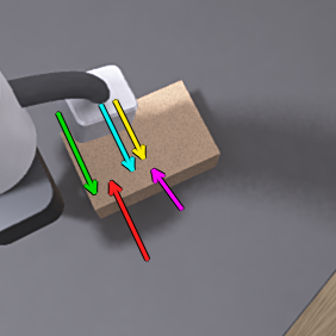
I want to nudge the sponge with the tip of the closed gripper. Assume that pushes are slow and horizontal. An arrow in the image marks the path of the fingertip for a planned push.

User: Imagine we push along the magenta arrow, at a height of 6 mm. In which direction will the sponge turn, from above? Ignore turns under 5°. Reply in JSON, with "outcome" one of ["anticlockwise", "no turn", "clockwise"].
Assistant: {"outcome": "no turn"}
